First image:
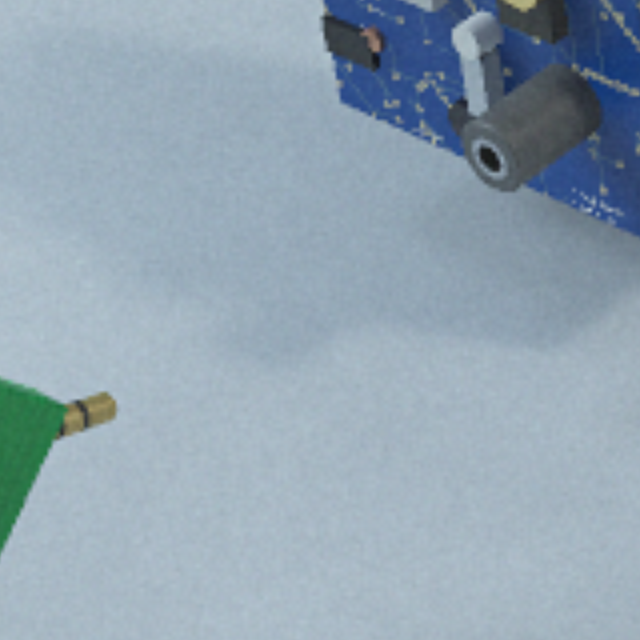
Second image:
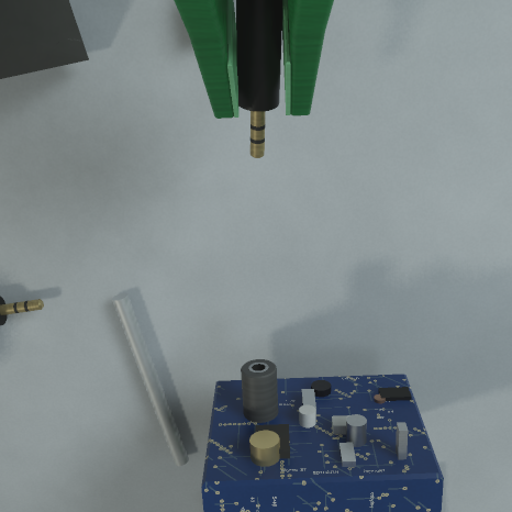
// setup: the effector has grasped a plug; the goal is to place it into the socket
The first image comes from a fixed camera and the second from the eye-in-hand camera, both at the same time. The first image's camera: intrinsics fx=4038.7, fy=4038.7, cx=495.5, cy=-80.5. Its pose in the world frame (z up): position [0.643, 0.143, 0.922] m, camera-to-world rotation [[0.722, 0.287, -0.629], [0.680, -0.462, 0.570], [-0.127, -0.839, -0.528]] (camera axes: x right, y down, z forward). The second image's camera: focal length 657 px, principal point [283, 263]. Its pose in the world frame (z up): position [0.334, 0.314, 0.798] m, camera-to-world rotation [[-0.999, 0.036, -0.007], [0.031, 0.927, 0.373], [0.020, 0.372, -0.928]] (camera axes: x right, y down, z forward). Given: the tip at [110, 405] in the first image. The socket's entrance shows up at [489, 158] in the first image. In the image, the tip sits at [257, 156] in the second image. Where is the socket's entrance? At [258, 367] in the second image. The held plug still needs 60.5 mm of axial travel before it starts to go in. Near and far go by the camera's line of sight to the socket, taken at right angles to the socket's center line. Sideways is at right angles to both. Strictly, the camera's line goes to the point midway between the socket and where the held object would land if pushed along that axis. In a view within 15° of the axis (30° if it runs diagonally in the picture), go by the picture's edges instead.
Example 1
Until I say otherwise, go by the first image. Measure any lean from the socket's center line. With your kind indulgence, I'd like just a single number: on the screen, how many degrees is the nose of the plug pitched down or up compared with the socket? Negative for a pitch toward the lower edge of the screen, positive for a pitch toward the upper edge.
-14°
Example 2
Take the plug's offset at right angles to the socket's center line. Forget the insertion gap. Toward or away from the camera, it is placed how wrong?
Too far away from the camera
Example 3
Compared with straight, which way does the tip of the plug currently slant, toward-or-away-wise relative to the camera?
Away from the camera
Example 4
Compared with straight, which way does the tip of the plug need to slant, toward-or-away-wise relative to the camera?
Toward the camera
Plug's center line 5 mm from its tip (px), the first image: [75, 417]
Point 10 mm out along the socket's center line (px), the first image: [433, 199]
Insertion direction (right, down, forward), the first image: [0.68, -0.46, 0.57]
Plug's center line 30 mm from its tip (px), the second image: [259, 33]
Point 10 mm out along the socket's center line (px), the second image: [257, 336]
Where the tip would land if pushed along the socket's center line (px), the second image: [267, 369]
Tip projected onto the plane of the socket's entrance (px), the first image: [474, 142]
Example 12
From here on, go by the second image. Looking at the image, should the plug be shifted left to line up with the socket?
Yes
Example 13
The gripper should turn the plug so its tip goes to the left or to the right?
So the tip goes to the right.
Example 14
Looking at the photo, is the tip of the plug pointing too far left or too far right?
It's pointing too far left.
